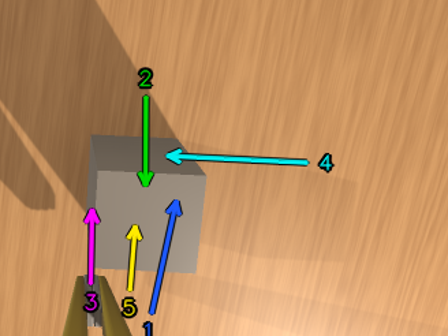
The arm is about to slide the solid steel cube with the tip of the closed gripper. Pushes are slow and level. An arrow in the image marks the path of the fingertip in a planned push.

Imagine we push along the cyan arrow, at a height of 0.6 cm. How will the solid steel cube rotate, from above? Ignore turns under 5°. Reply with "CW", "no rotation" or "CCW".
CCW

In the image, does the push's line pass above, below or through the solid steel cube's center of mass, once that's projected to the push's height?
Above it

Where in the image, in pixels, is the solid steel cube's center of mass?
(138, 197)

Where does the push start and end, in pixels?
From (306, 162) to (168, 155)
